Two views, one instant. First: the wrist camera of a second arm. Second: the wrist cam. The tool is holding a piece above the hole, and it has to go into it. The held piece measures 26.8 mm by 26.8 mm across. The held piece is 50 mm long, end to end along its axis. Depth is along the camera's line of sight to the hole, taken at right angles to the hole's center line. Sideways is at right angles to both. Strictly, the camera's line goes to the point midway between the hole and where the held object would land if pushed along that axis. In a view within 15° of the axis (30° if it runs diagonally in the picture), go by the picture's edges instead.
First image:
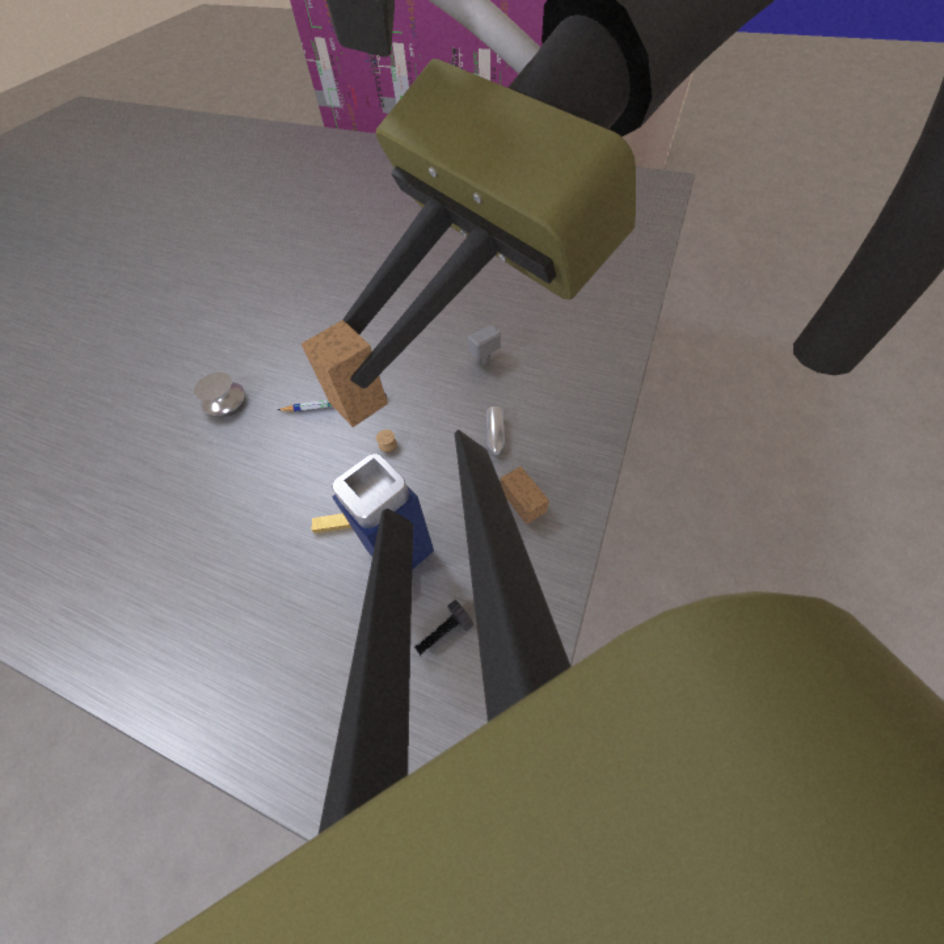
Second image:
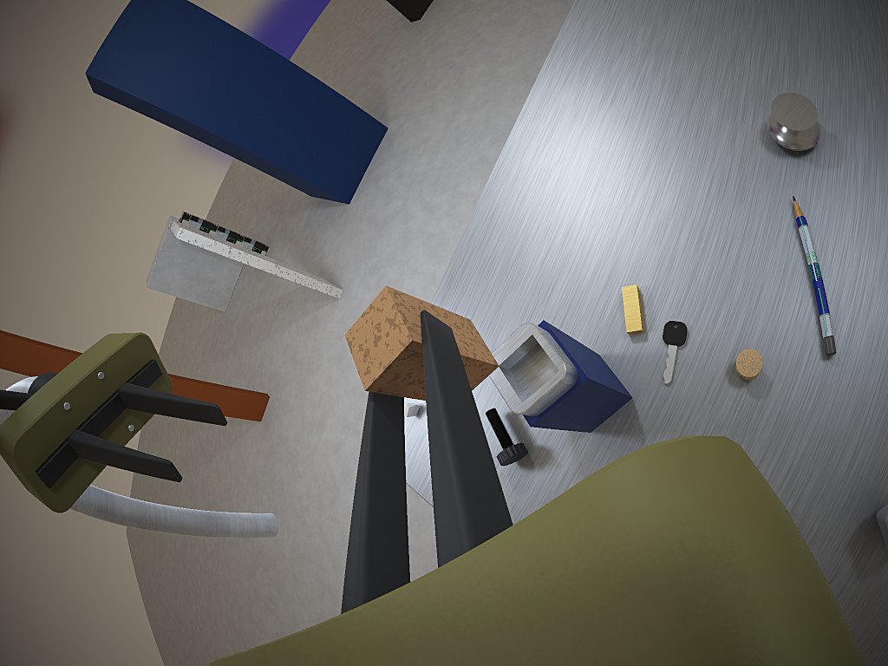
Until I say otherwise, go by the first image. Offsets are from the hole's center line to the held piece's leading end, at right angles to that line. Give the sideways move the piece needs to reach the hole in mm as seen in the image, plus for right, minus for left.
-13.8 mm

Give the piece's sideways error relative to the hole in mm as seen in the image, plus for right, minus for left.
+13.8 mm

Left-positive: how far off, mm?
-13.8 mm

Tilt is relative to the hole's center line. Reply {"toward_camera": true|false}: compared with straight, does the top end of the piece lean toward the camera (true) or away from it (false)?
{"toward_camera": true}

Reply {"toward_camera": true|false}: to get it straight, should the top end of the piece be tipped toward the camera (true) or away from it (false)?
{"toward_camera": false}

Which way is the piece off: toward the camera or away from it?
Away from the camera, 5.2 mm.

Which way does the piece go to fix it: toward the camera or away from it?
Toward the camera, 5.2 mm.
